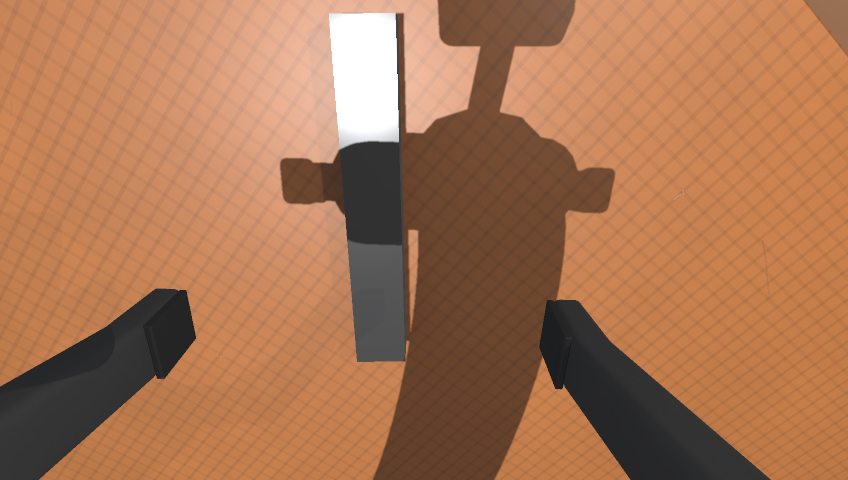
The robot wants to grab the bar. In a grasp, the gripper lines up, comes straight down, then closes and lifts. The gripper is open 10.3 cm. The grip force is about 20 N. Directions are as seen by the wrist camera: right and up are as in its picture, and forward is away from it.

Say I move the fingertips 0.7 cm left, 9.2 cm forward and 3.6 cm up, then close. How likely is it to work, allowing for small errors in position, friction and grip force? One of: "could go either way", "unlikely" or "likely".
could go either way

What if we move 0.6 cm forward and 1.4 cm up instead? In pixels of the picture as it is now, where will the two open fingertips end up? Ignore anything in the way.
(202, 265) and (537, 274)

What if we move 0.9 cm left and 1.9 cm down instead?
(161, 379) and (511, 387)

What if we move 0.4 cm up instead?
(192, 301) and (542, 310)
